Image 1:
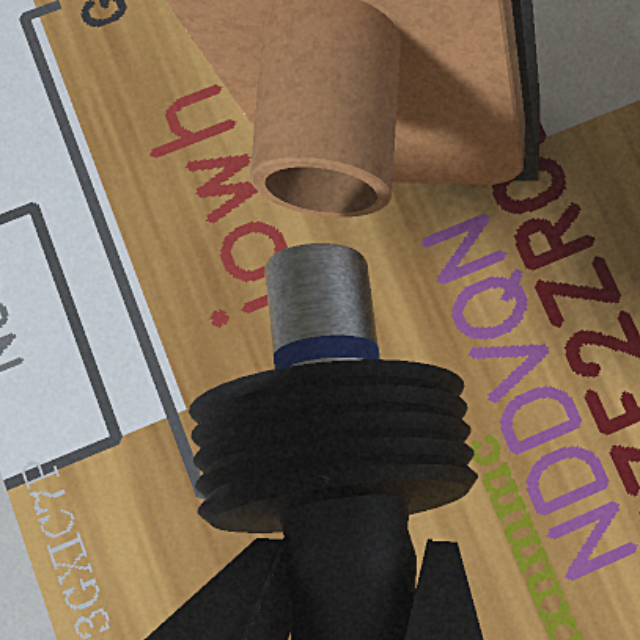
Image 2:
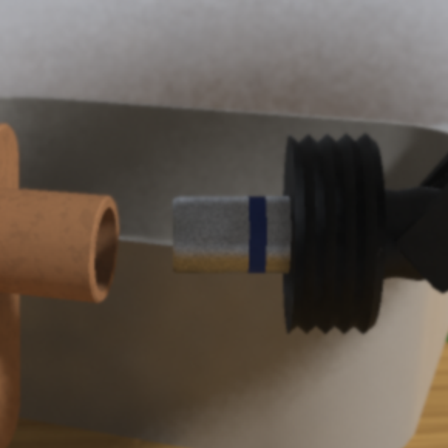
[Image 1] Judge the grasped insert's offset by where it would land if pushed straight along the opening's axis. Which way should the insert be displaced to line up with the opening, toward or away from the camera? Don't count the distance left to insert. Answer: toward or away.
away
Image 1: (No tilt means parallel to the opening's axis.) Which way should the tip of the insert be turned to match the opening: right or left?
Right
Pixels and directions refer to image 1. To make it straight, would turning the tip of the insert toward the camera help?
Yes
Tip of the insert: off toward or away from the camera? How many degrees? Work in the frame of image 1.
Away, 5°
